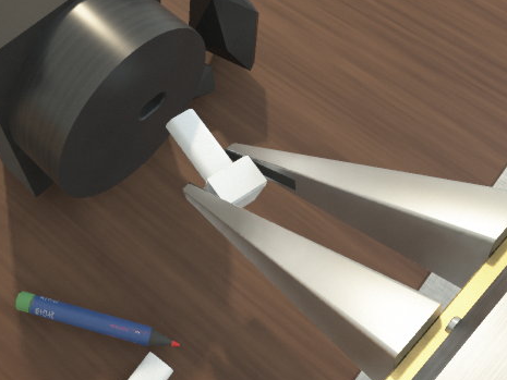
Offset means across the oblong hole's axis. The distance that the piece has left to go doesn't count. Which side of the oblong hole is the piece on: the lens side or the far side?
the lens side
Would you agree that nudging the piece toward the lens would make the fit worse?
Yes
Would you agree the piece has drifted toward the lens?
Yes
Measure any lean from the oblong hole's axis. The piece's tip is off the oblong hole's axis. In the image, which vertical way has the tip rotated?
Up
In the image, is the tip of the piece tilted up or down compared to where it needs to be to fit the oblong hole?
up
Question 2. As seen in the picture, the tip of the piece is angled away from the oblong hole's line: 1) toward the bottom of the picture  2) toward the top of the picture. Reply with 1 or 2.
2
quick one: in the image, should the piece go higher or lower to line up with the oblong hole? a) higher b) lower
b
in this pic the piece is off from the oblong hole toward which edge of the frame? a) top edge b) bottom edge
a
